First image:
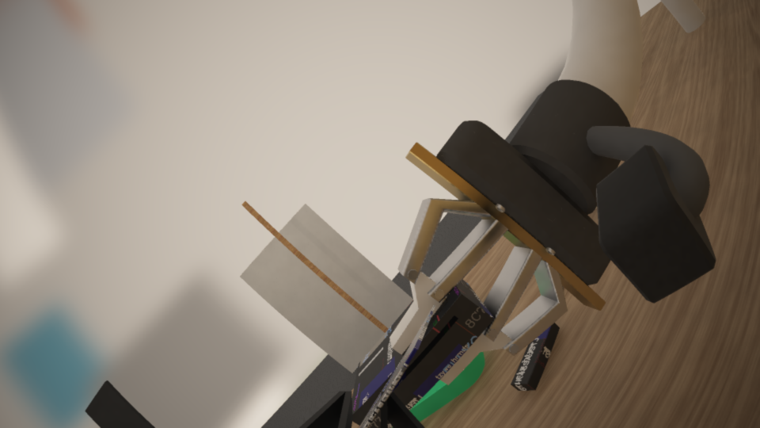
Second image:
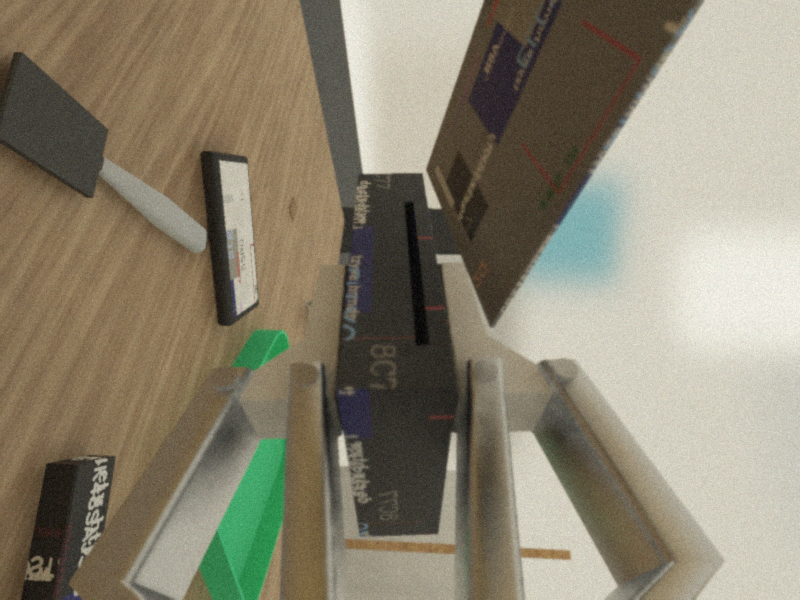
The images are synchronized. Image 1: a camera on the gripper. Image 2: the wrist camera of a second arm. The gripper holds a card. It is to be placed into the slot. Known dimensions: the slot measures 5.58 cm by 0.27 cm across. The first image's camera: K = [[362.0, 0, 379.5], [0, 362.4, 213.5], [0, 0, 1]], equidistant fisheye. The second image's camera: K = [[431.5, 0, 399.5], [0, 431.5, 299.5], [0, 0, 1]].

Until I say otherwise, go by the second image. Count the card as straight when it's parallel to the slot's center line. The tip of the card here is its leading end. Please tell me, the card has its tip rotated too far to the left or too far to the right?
Too far to the left.

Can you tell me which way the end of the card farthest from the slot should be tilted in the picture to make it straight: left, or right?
Left

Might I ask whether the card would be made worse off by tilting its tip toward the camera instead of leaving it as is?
No

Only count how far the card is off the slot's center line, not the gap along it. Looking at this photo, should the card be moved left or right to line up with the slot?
It should be moved left.

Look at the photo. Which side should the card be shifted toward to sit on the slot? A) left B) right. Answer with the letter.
A

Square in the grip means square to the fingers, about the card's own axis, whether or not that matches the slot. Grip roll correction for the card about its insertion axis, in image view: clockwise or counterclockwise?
counterclockwise

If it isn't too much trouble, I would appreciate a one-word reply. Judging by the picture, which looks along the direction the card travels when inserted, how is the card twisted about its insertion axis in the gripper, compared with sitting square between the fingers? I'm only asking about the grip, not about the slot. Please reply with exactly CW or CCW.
CW

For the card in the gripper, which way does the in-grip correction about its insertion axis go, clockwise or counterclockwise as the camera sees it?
counterclockwise

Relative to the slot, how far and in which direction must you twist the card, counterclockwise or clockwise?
Twist it 9° clockwise.

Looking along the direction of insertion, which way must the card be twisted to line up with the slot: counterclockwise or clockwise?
clockwise

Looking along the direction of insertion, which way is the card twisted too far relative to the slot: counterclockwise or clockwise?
counterclockwise
